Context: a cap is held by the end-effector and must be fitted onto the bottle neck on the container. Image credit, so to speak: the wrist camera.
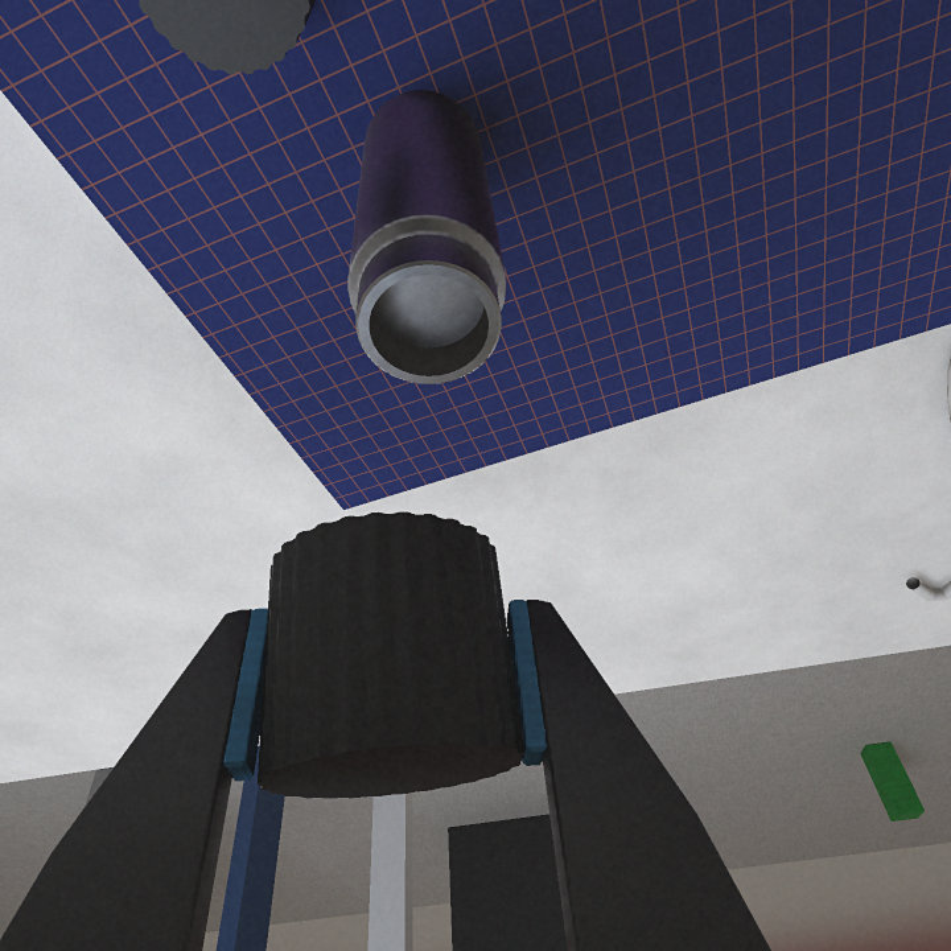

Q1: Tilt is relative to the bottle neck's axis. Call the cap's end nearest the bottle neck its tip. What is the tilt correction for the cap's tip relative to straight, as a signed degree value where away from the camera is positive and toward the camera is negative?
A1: +10°
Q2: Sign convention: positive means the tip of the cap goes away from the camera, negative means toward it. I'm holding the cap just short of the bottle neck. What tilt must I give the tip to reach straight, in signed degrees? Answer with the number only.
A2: 10
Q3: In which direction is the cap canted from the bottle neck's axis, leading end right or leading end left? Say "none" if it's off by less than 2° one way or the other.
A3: left
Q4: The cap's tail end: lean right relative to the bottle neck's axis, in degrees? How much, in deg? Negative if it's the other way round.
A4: +3
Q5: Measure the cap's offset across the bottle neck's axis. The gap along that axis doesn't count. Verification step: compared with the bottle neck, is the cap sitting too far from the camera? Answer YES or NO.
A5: YES
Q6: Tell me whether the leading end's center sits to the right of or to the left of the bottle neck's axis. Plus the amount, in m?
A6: left, 0.007 m
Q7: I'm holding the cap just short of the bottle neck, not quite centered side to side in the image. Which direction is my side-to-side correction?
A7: Rightward.
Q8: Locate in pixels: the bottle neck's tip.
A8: [429, 328]
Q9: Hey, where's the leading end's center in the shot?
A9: [386, 568]
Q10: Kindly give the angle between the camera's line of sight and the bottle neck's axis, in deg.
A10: 34°
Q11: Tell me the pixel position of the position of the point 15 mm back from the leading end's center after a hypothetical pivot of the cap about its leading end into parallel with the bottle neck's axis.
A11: [383, 664]
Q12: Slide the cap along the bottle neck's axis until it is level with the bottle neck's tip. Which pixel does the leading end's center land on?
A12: [392, 383]
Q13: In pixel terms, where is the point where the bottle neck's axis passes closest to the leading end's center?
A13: [435, 512]
